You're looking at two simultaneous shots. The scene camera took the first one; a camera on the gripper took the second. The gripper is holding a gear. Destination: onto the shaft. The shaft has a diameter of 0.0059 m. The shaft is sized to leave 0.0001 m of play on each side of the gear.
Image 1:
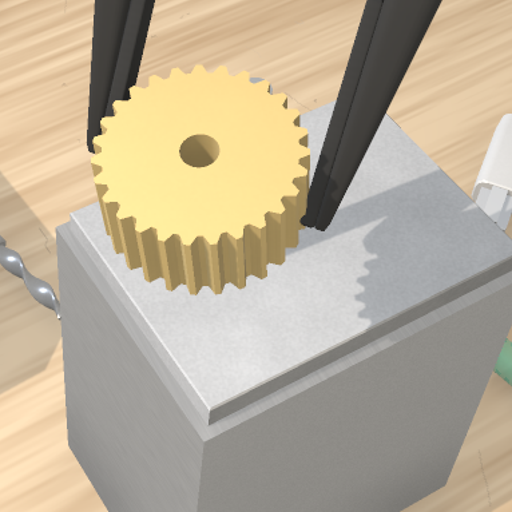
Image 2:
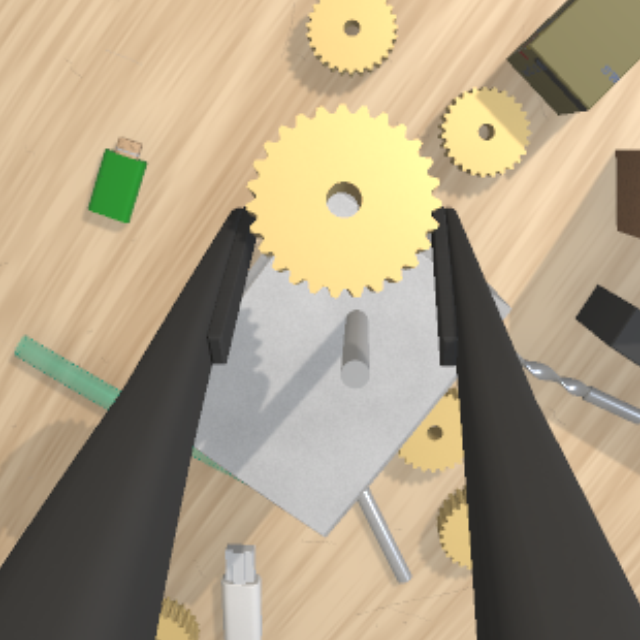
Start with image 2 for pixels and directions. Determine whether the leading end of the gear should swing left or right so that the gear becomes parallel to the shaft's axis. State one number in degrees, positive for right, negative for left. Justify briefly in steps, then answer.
Leading end at [342, 208]
10 mm back along its center line: [343, 203]
If it were straight, that would be at [340, 213]
The difference has a component of 2.7 px right
At about 5.66 px/mm, that's 2.7 / 5.66 = 0.5 mm
Its tail end leans asin(0.5 / 10) = 3° that way, so its leading end points left
Answer: 3

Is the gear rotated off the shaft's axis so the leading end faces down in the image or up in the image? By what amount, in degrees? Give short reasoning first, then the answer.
Leading end at [342, 208]
10 mm back along its center line: [343, 203]
If it were straight, that would be at [340, 213]
The difference has a component of 9.9 px up in the image
At about 5.65 px/mm, that's 9.9 / 5.65 = 1.8 mm
Its tail end leans asin(1.8 / 10) = 10° that way, so its leading end points down in the image
Answer: down, 10 degrees

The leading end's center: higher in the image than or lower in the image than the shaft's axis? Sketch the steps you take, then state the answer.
Leading end at [342, 208], shaft at [355, 374]
Gap along the axis ≈ 4.5 mm
Pushed straight on, it lands at [342, 207]
Its miss has a component of 168.0 px up in the image
Scale that way ≈ 5.01 px/mm
Offset = 168.0 / 5.01 = 33.5 mm
Answer: higher
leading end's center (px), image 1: [204, 204]
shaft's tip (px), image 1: [256, 88]
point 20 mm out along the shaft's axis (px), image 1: [266, 3]
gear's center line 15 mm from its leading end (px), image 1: [199, 152]
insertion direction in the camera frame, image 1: [-0.01, 0.66, 0.75]
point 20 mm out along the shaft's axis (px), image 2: [354, 405]
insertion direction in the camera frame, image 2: [-0.04, -0.07, 1.00]
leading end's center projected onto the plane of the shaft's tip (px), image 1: [203, 222]
